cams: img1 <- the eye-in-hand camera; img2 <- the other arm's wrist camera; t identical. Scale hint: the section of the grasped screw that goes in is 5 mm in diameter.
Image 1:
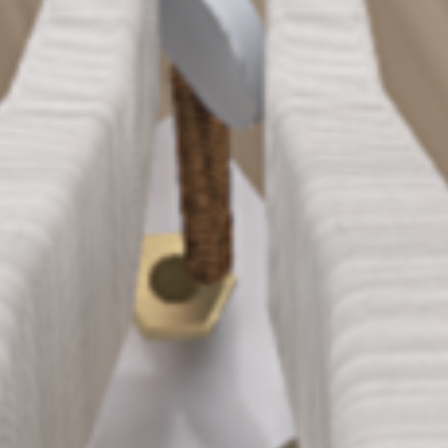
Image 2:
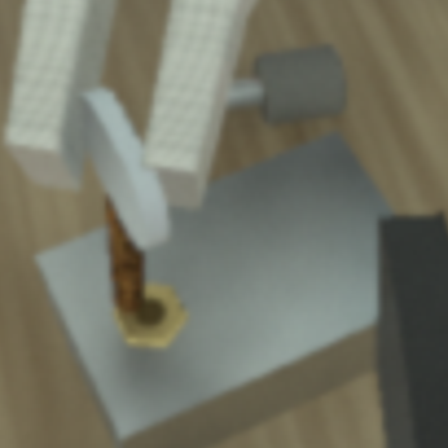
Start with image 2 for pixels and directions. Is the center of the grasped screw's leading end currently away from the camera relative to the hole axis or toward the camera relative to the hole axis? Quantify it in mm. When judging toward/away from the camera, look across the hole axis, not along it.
1.1 mm away
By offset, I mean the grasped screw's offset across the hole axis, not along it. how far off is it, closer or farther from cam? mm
farther, 1.1 mm
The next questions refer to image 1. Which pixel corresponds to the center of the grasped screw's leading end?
(209, 262)
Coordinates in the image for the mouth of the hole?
(175, 278)
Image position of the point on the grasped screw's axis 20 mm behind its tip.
(201, 132)
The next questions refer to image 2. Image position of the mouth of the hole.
(149, 312)
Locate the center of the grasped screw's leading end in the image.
(128, 300)
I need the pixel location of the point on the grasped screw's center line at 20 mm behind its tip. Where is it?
(125, 234)
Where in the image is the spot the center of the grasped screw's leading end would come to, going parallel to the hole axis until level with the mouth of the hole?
(129, 308)
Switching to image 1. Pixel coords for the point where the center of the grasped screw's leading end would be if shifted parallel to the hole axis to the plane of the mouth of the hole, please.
(208, 279)
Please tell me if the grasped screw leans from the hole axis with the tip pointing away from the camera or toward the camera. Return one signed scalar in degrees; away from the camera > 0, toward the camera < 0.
0
